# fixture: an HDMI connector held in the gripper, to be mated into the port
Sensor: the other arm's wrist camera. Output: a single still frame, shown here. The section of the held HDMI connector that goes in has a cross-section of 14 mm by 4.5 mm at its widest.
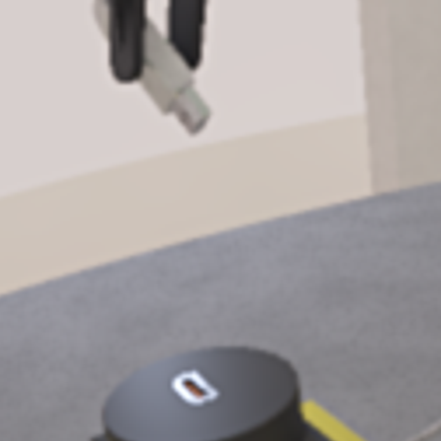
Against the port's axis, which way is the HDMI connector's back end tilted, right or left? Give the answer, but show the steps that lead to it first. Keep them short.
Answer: Tip at (201, 126)
30 mm back along its center line: (133, 37)
If it were straight, that would be at (186, 9)
The difference has a component of 56.5 px left
At about 4.08 px/mm, that's 56.5 / 4.08 = 13.8 mm
Its back end leans asin(13.8 / 30) = 27° that way, so its tip points right
So: left
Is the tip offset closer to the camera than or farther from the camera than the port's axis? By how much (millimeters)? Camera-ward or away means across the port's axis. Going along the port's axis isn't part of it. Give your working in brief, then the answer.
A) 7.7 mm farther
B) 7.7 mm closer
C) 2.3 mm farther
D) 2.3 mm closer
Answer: Tip at (201, 126), port at (193, 388)
Gap along the axis ≈ 68.3 mm
Pushed straight in, it lands at (238, 366)
Its miss has a component of 12.6 px farther from the camera
Scale that way ≈ 1.64 px/mm
Offset = 12.6 / 1.64 = 7.7 mm
So: A
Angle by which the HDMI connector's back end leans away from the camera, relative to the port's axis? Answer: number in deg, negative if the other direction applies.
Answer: 22
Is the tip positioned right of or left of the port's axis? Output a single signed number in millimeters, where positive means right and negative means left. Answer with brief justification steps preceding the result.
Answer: Tip at (201, 126), port at (193, 388)
Gap along the axis ≈ 68.3 mm
Pushed straight in, it lands at (238, 366)
Its miss has a component of 48.6 px right
Scale that way ≈ 3.61 px/mm
Offset = 48.6 / 3.61 = 13.5 mm
So: 13.5
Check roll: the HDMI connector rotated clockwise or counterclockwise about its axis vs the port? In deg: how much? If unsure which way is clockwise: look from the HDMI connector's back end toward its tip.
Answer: Can't tell exactly from this view: somewhere between 18° clockwise and 12° counterclockwise. A closer look or another angle would help.
